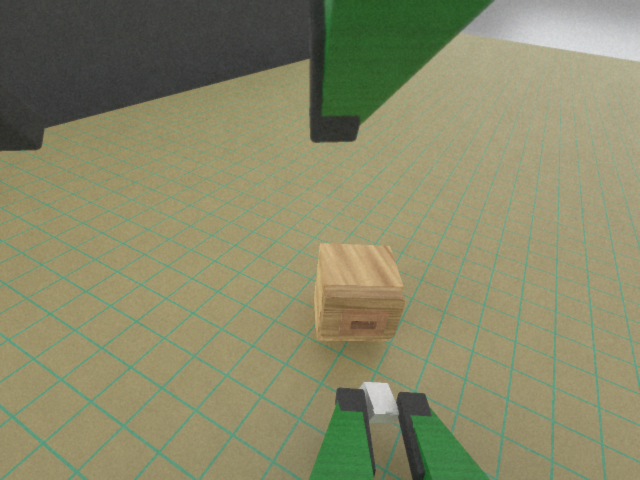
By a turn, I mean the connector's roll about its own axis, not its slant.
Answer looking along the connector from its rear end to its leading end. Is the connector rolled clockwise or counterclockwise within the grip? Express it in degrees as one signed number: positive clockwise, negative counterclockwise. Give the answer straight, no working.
20

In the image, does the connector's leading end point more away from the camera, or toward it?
away

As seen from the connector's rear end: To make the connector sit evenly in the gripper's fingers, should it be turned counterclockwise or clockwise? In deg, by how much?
counterclockwise, 20 degrees

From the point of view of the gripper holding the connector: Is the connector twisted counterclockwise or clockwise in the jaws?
clockwise
